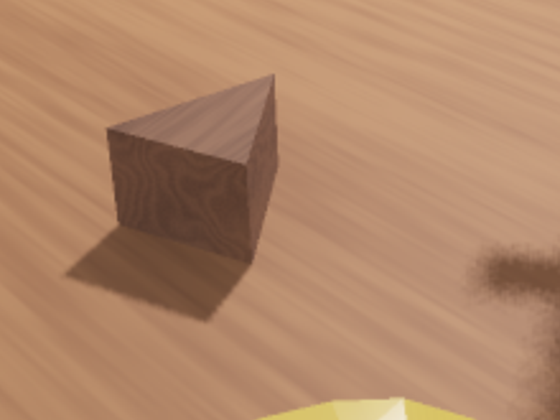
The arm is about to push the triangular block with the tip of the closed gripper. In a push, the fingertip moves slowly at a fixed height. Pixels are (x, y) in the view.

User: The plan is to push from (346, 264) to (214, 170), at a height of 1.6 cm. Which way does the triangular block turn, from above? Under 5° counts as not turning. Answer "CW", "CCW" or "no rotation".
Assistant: CW
